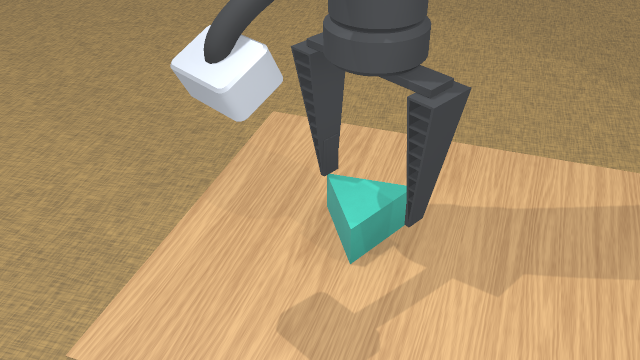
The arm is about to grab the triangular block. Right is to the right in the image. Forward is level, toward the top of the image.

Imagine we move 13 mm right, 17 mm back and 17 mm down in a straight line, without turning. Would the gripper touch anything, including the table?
Yes.
